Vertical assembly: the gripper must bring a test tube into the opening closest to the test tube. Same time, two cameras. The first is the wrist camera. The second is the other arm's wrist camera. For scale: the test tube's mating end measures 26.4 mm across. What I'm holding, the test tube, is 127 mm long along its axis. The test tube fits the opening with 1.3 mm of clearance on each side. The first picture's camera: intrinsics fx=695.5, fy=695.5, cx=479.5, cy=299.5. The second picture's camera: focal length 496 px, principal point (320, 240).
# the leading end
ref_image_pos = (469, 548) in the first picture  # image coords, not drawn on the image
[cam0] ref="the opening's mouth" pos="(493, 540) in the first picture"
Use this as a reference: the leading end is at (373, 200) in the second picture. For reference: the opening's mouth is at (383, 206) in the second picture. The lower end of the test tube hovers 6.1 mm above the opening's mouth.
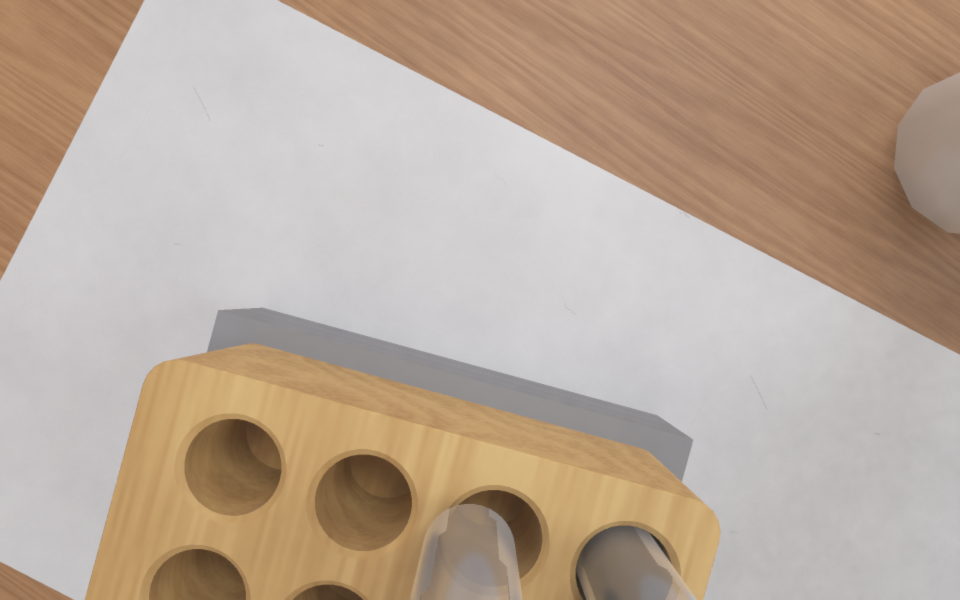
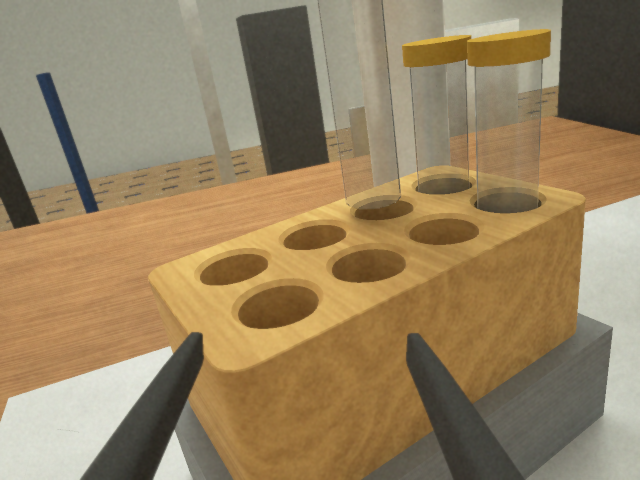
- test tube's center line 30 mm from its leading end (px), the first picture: (467, 592)
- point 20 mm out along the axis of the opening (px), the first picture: (495, 567)
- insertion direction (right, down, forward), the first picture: [0.00, -0.01, 1.00]
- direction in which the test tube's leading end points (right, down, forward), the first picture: [0.00, 0.00, 1.00]
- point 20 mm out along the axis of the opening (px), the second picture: (379, 167)
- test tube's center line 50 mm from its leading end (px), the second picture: (360, 92)
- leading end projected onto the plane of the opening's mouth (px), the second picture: (374, 212)
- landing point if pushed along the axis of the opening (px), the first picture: (469, 541)
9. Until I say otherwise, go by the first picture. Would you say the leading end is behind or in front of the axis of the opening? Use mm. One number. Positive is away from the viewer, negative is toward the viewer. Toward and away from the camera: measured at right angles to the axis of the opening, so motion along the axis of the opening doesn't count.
0.1
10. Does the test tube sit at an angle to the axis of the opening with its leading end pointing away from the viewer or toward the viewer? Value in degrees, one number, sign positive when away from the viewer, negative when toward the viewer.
0
